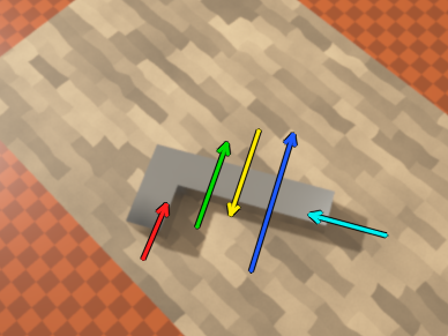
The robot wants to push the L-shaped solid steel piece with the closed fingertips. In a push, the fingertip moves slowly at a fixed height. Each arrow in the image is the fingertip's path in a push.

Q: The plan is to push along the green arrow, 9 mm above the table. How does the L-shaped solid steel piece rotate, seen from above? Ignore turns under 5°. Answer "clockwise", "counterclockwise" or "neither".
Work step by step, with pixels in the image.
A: The push goes from (197, 226) to (226, 143).
In the image, it goes mostly up.
The center of mass is at (223, 192).
The push's line passes left of the center of mass.
Pushing up, left of the center of mass, turns it clockwise.
Answer: clockwise
